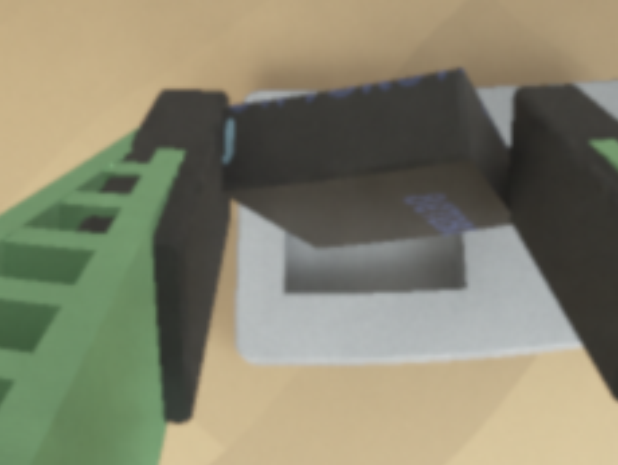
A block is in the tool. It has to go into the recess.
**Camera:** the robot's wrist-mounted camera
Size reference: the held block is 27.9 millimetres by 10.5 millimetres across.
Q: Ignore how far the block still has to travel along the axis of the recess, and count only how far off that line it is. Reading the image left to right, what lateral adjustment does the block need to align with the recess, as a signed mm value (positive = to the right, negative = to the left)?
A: -2 mm
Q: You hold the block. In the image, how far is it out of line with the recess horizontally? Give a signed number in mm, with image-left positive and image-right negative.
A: -2 mm
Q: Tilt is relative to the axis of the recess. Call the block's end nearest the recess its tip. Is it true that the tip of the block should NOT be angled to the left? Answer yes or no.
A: no
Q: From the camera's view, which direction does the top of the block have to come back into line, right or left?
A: Right
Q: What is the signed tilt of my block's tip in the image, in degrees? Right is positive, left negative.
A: 22°
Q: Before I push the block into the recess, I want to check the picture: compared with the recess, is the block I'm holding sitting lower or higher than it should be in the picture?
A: lower
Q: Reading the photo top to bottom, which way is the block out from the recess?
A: Toward the bottom
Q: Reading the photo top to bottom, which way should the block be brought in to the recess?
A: Toward the top
